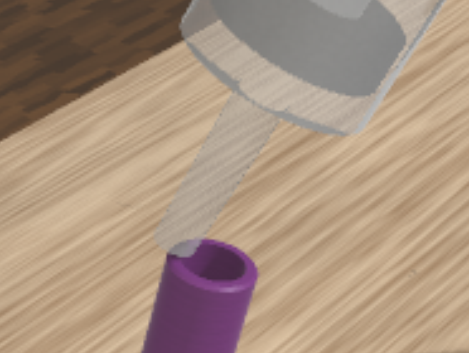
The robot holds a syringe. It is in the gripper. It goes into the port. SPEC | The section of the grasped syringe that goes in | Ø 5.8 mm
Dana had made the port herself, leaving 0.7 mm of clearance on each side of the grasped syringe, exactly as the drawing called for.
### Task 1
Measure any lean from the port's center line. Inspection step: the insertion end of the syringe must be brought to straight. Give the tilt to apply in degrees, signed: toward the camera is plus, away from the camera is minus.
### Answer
-4°
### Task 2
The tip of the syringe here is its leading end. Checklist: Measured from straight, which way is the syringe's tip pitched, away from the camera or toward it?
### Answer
The tip is pitched 4° toward the camera.
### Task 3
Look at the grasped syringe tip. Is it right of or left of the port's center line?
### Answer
left
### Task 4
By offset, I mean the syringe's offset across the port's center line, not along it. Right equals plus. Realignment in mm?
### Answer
4.6 mm
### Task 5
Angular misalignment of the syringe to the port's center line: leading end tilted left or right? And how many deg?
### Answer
left, 13°
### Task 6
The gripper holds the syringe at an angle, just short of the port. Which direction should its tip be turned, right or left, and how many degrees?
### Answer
Right, 13 degrees
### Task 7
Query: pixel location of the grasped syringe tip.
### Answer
[173, 243]
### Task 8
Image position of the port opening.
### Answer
[213, 262]
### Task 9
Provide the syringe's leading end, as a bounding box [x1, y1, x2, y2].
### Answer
[153, 230, 193, 256]
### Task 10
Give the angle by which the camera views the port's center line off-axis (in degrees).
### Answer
56°
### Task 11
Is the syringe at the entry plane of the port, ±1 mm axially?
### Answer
yes
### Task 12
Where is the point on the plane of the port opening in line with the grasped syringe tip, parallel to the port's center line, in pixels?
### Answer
[172, 248]
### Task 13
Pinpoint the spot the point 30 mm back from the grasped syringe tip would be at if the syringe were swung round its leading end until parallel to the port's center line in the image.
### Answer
[235, 6]
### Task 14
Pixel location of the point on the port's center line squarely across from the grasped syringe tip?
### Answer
[215, 257]
